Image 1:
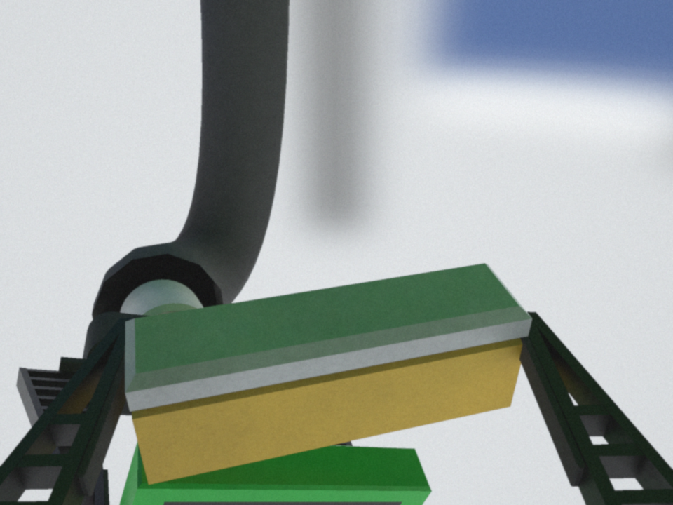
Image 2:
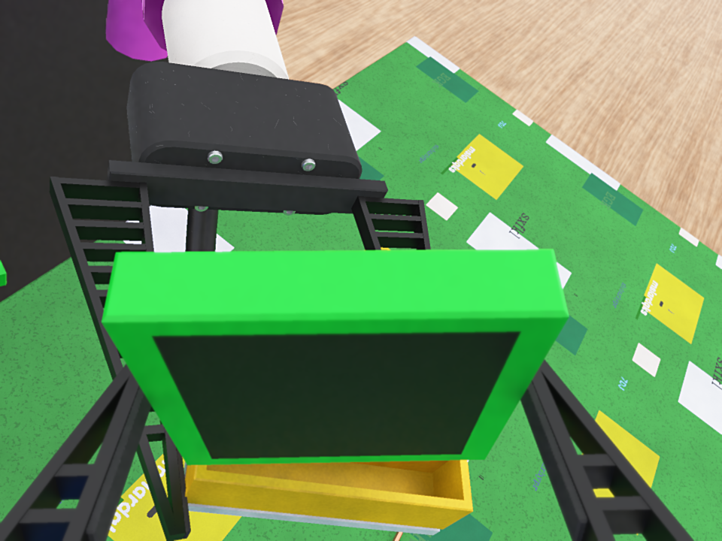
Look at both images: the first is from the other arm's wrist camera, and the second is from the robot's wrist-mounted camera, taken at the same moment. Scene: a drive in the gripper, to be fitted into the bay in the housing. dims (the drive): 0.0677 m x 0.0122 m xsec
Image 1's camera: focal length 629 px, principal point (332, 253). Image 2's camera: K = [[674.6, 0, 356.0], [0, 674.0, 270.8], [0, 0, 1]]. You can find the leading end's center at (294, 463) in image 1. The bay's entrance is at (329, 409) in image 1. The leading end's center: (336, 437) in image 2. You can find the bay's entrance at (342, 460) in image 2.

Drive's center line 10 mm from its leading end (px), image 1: (281, 490)
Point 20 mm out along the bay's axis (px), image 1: (329, 470)
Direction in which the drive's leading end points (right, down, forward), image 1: [0.34, -0.79, -0.51]
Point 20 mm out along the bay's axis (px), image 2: (371, 431)
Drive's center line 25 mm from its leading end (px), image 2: (337, 395)
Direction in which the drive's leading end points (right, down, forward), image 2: [-0.03, 0.55, 0.84]
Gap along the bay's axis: 17.1 mm
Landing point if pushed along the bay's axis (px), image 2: (314, 462)
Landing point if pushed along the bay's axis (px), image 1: (292, 411)
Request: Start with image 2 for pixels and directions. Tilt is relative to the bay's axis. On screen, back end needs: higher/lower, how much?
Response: Higher, 3°
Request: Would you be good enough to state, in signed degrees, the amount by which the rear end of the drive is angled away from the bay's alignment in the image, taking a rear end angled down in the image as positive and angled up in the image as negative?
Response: +3°
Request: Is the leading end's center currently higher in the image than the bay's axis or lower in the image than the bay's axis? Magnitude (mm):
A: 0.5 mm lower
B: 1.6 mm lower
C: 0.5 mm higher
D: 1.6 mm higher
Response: B
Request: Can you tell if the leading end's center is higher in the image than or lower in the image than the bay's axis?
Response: Lower
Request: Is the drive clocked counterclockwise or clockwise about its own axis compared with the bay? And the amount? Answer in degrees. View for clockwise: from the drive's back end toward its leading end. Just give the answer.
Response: 2° counterclockwise
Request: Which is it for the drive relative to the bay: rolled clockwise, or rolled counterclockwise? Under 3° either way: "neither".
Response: neither
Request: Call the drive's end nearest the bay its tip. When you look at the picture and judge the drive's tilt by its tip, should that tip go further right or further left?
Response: The tip should go further left.
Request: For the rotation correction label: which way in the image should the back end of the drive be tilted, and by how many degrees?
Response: Right, 19°
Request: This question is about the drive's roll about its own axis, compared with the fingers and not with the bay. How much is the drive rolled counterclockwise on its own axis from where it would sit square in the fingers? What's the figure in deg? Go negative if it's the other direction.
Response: 0
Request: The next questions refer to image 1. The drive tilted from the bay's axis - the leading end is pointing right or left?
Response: Right
